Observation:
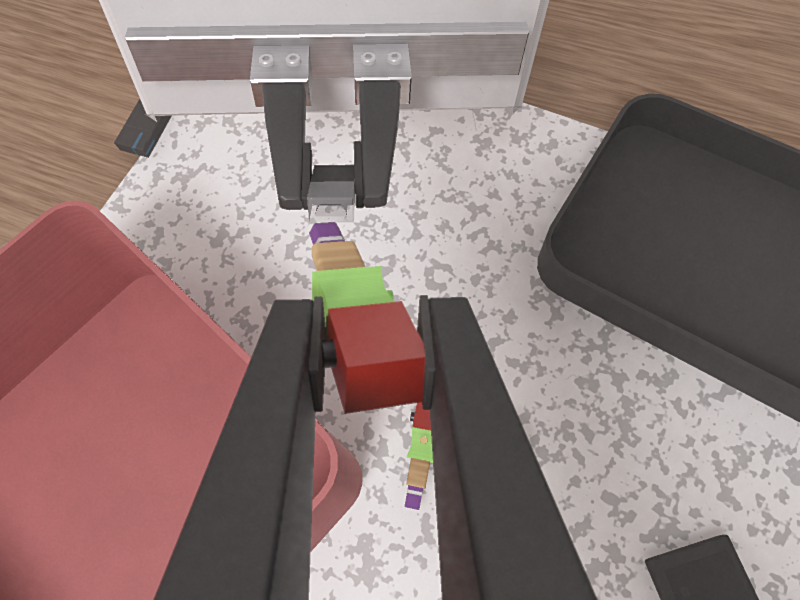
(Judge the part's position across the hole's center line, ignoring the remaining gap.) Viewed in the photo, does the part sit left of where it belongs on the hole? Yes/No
Yes

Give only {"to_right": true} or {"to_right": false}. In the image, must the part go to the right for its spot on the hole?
{"to_right": true}

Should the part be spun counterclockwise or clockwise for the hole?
Counterclockwise

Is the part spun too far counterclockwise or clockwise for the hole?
Clockwise

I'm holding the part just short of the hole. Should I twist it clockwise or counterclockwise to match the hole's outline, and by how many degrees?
Counterclockwise, 4 degrees.

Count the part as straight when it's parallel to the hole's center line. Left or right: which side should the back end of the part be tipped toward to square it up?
Left

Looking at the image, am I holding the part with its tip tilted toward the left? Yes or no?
Yes

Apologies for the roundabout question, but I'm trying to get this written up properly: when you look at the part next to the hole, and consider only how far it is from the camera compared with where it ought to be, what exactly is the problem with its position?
It's too close to the camera
